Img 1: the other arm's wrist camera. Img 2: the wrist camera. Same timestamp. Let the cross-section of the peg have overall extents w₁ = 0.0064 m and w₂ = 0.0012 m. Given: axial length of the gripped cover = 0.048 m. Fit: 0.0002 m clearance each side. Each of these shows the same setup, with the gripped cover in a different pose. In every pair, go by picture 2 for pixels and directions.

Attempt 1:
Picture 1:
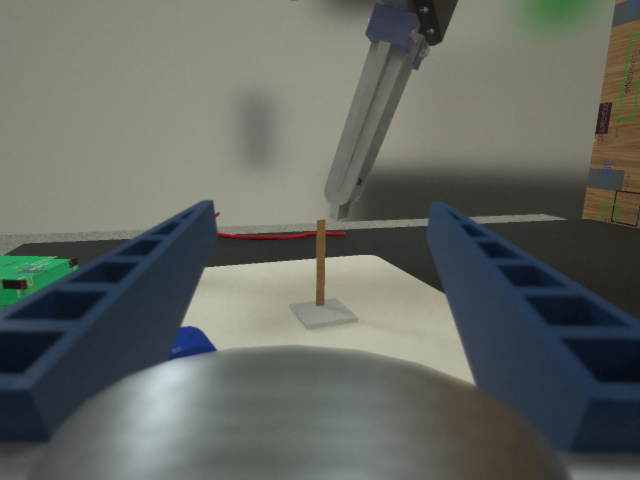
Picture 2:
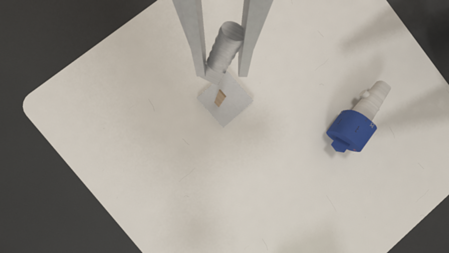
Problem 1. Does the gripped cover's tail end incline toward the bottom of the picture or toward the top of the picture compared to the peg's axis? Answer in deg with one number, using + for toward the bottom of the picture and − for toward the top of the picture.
-11

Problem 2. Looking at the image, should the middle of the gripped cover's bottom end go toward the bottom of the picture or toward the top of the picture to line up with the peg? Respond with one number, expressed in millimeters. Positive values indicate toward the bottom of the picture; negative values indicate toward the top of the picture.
9.8
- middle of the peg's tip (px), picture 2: (222, 93)
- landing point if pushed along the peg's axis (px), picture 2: (210, 77)
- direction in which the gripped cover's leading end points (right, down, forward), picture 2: [-0.27, 0.21, 0.94]

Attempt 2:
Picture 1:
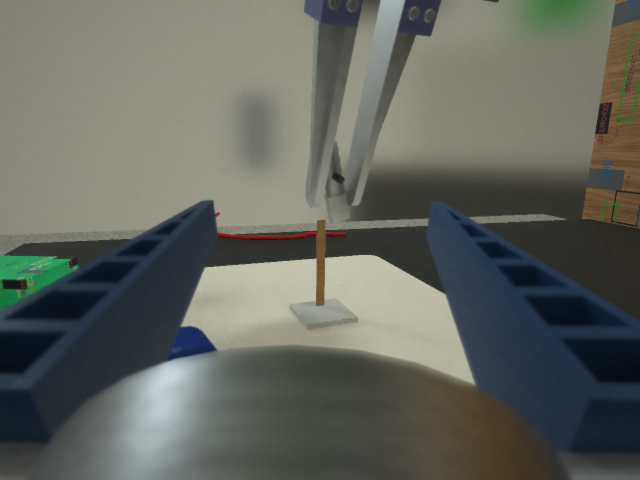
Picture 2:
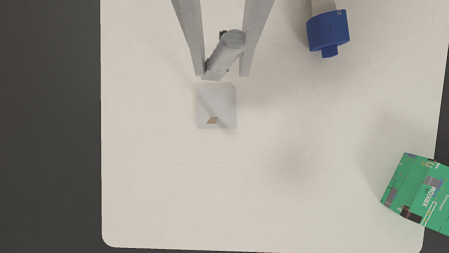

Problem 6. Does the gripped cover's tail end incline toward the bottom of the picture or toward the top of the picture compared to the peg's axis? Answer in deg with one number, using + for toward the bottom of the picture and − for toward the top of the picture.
-12

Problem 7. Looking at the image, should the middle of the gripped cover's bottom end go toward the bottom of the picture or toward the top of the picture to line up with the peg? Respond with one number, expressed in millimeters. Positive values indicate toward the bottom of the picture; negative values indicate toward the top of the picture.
30.2
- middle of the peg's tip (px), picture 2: (211, 123)
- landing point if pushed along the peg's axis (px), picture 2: (210, 76)
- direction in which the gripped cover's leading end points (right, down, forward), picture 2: [-0.29, 0.11, 0.95]

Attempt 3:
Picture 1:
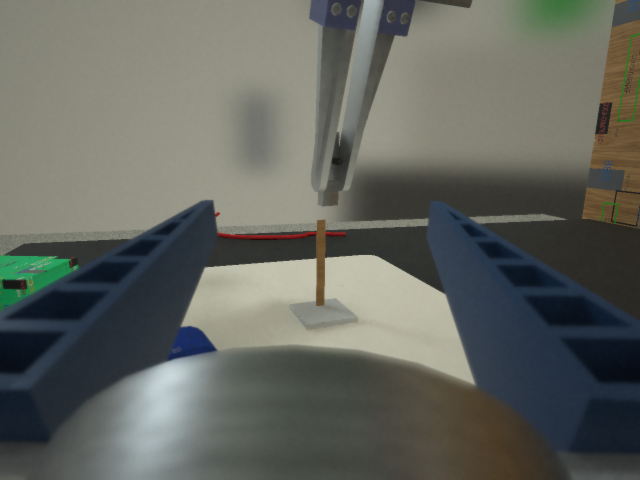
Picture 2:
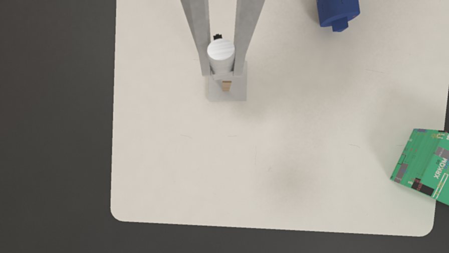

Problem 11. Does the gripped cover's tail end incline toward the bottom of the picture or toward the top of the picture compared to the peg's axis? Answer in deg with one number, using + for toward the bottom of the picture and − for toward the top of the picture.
-2

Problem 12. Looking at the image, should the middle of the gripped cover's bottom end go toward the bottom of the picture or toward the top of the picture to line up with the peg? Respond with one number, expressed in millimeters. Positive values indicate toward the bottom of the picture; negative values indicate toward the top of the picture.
3.9
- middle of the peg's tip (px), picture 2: (227, 81)
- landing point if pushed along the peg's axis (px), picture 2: (222, 75)
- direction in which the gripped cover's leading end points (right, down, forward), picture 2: [0.01, -0.02, 1.00]
